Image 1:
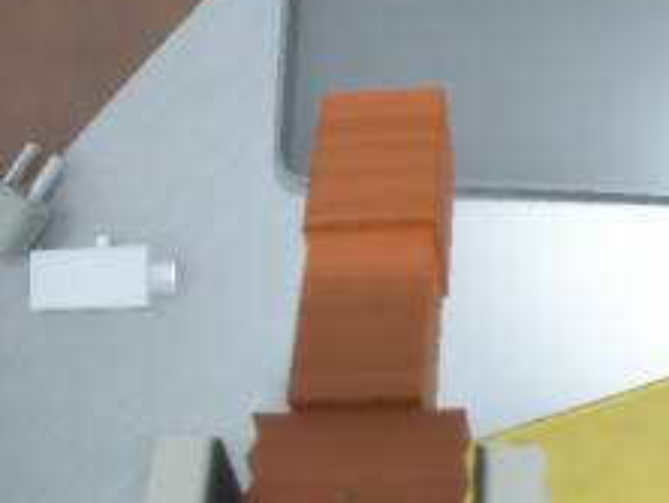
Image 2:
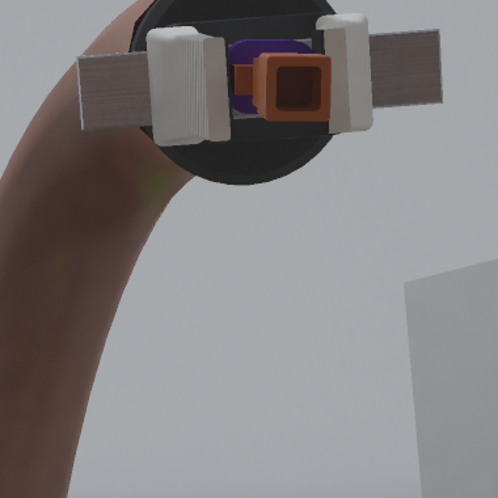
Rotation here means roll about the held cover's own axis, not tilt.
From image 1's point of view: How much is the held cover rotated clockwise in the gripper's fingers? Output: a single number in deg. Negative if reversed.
-5

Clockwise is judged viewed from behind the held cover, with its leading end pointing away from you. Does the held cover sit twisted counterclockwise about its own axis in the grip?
Yes
